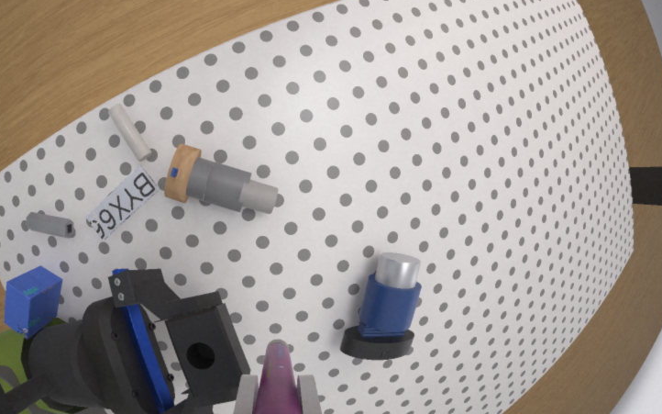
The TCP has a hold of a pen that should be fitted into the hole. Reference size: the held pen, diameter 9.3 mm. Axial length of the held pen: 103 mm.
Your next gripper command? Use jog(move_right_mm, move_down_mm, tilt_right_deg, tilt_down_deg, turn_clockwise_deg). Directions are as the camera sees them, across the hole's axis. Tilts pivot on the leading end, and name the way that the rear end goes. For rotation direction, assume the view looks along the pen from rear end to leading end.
jog(-33.2, 5.5, 1, 1, 0)
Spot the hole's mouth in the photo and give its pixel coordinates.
(200, 356)
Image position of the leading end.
(277, 349)
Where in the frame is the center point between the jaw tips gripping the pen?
(277, 389)
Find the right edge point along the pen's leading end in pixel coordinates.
(286, 348)
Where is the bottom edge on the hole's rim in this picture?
(200, 369)
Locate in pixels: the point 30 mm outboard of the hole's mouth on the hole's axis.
(181, 373)
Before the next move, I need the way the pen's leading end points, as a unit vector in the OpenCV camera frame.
[0.00, 0.40, 0.92]
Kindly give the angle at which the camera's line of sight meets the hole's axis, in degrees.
18.5°
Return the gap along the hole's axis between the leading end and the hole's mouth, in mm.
2.6 mm
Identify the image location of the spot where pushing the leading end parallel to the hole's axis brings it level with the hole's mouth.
(277, 347)
